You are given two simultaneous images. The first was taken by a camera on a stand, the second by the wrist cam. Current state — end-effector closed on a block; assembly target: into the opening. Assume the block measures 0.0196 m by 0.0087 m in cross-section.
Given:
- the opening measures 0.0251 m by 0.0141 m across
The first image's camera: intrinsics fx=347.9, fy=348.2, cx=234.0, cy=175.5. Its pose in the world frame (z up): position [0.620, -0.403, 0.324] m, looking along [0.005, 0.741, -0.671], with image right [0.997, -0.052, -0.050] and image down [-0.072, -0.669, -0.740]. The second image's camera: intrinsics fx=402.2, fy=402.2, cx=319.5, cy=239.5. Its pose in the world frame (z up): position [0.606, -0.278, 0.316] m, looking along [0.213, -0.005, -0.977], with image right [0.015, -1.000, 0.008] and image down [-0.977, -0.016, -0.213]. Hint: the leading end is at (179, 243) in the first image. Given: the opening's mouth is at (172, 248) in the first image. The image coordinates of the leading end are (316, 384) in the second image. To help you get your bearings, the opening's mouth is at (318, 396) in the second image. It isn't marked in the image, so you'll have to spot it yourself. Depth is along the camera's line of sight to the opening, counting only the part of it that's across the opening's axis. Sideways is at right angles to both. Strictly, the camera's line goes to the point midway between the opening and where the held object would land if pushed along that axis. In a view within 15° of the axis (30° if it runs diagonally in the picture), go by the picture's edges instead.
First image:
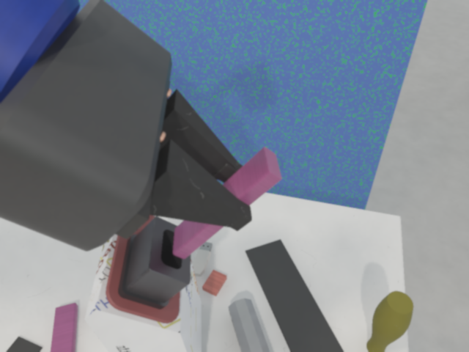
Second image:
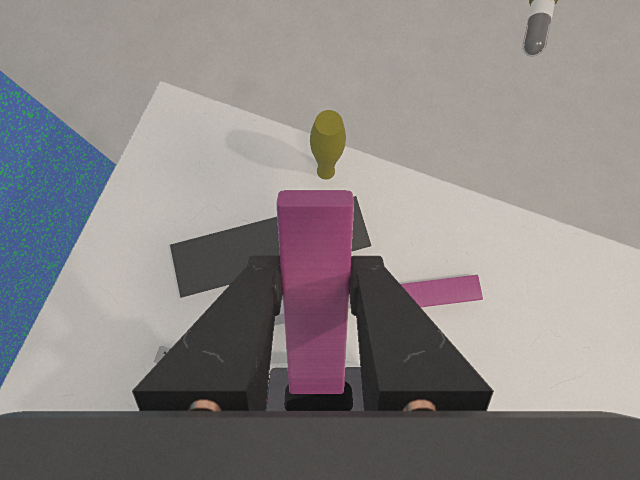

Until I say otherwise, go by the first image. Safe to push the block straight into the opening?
Yes. It's lined up and straight, so push it straight in.

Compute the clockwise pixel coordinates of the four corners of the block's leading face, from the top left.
(174, 227), (186, 232), (185, 260), (172, 254)

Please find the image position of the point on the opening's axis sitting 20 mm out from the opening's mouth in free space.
(192, 230)

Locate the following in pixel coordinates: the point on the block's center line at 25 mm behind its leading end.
(206, 220)

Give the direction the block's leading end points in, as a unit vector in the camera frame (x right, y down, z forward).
[-0.65, 0.59, 0.47]

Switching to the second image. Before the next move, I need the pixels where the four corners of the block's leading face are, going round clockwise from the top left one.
(290, 374), (343, 374), (344, 394), (288, 394)

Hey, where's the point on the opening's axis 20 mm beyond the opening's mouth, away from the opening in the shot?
(318, 360)

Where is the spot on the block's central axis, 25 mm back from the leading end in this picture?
(316, 336)

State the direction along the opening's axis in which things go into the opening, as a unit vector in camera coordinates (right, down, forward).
[0.00, 0.83, 0.56]

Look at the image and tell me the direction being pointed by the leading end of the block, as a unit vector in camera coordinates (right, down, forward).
[0.00, 0.83, 0.56]

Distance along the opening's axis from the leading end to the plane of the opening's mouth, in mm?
6.0 mm

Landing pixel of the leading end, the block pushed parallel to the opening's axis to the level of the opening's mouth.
(316, 394)

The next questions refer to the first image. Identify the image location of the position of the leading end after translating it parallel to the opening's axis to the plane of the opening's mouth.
(173, 248)
